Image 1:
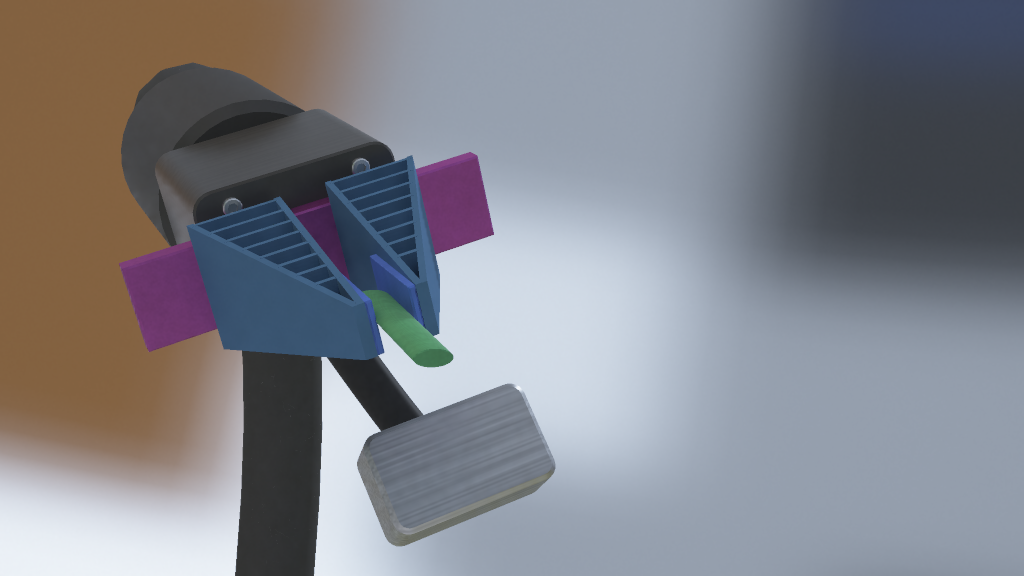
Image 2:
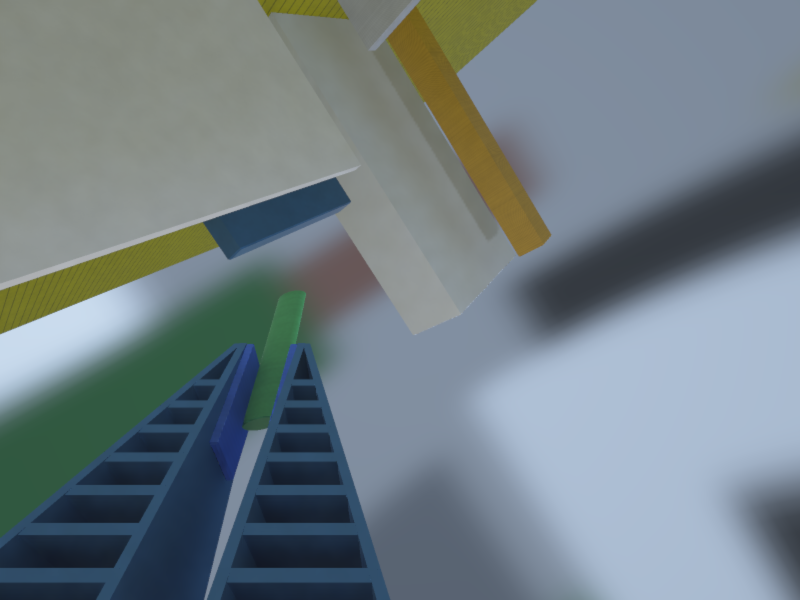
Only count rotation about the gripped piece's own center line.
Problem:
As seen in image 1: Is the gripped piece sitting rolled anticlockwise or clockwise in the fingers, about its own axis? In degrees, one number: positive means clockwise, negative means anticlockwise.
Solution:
18
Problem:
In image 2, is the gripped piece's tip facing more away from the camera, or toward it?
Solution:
away
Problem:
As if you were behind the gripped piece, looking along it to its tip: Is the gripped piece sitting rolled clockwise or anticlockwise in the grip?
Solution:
anticlockwise
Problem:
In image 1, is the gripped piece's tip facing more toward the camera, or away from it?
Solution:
toward
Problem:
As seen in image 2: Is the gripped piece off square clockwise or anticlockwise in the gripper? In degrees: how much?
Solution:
18° anticlockwise
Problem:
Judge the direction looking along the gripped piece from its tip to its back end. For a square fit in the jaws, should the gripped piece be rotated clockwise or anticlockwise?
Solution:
anticlockwise
